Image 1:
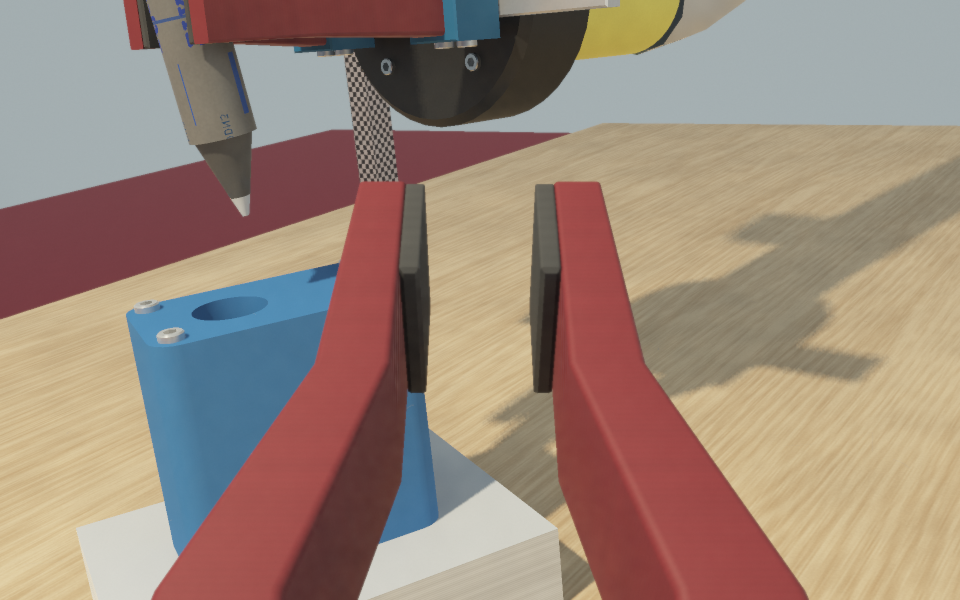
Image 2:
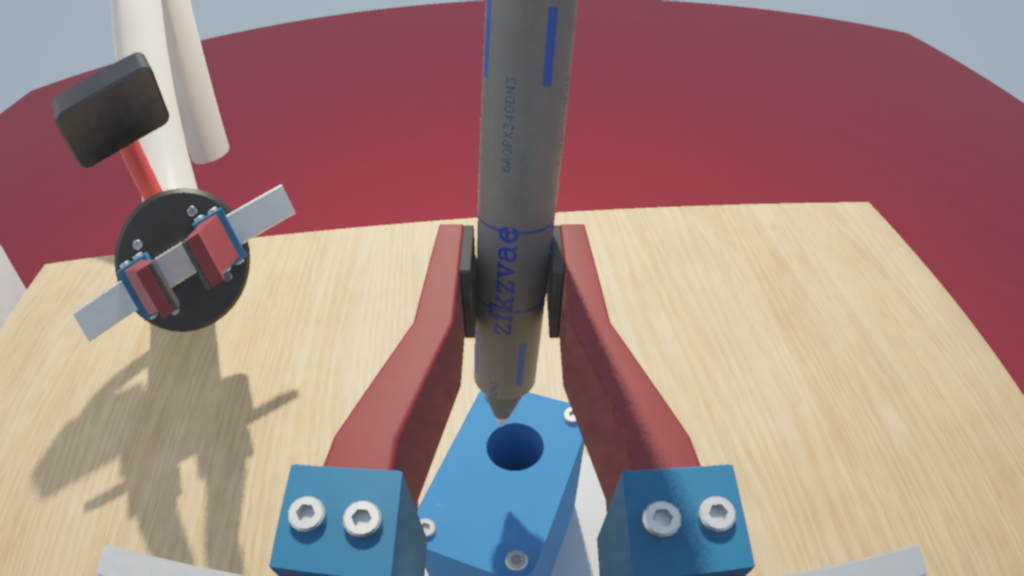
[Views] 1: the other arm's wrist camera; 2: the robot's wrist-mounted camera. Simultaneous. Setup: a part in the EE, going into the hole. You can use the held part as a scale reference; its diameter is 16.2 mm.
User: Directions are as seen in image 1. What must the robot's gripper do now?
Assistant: Tilt the part's top 7 deg right, pivoting on its leading end. Move the part 7.4 mm left. Then guide it straight in.

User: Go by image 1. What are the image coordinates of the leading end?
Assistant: x=245, y=215

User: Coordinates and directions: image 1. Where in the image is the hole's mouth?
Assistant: x=230, y=308

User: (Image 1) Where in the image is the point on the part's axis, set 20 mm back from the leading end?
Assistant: x=222, y=134

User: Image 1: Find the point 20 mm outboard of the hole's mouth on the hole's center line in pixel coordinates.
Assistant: x=216, y=229

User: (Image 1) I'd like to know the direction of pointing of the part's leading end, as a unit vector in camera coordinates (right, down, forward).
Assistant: [0.20, 0.93, 0.30]

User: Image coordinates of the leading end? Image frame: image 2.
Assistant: x=501, y=424

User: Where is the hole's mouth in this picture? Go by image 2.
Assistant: x=515, y=446

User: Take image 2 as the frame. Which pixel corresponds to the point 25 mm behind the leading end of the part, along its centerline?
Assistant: x=505, y=361

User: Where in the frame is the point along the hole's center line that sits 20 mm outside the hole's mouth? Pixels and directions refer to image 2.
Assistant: x=513, y=410

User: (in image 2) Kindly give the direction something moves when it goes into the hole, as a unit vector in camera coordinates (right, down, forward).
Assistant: [0.02, 0.75, 0.66]

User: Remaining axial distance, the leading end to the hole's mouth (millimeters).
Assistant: 22.2 mm

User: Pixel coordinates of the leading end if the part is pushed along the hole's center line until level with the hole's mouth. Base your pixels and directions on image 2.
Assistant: x=503, y=463

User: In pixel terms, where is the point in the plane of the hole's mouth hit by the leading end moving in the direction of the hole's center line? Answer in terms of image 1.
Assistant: x=260, y=302
